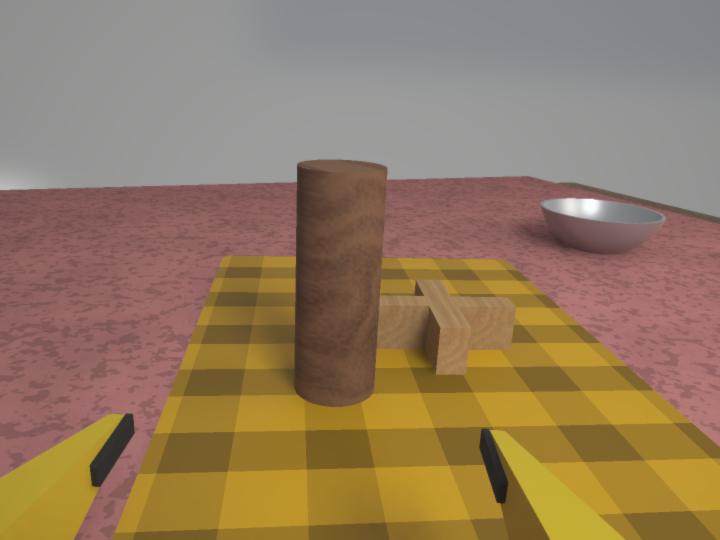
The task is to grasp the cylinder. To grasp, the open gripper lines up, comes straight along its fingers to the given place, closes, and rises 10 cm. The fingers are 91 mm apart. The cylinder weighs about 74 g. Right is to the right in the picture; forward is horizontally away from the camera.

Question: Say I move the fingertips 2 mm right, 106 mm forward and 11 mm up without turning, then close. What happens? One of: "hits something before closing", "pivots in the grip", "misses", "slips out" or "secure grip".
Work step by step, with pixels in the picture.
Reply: Open fingertips: (227, 263) and (439, 273)
Their height above the table: 63 mm
Way in: clear.
The fingers overlap it by 7 mm from their tips.
They meet a corner or a slope.
That's too steep for friction to hold.
Answer: slips out

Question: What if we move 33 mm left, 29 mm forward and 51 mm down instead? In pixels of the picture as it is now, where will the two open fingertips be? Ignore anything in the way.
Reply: (79, 501) and (350, 512)

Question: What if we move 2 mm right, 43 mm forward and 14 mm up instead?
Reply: (185, 312) and (465, 324)
